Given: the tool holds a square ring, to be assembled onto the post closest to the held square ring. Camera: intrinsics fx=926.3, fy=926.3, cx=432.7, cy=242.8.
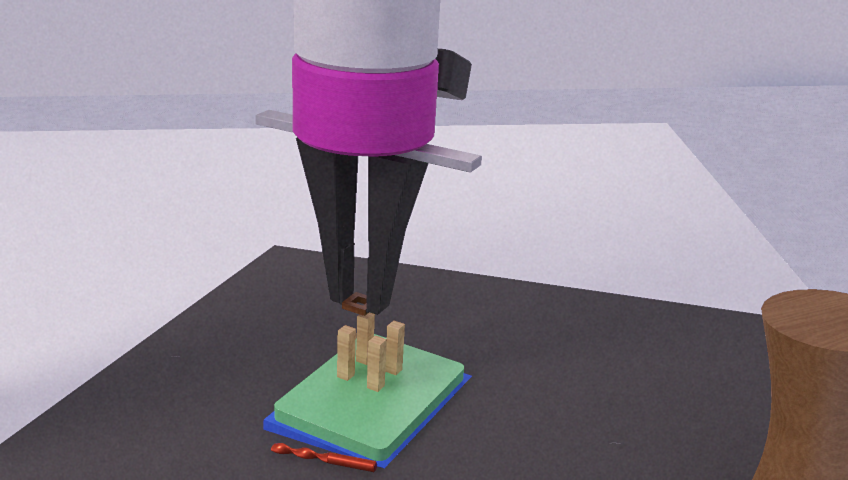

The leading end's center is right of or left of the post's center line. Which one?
Left
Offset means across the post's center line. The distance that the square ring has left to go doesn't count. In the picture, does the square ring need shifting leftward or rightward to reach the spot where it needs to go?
It needs shifting rightward.
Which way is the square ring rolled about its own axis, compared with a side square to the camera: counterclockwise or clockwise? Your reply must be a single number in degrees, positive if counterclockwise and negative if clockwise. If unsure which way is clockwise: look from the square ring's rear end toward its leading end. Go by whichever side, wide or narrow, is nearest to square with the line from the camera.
-30
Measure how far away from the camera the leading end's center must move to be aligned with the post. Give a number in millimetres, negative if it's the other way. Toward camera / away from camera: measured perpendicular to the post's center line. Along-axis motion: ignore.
1.6
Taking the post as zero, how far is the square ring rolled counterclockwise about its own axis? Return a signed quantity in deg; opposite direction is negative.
1
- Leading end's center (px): (360, 307)
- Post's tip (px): (366, 315)
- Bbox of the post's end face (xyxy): [357, 310, 374, 319]
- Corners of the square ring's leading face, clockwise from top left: (341, 308), (355, 297), (378, 305), (364, 316)
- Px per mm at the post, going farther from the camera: 0.8
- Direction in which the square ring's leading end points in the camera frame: [-0.07, 0.90, 0.42]
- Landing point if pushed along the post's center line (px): (359, 316)
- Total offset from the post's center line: 3.9 mm
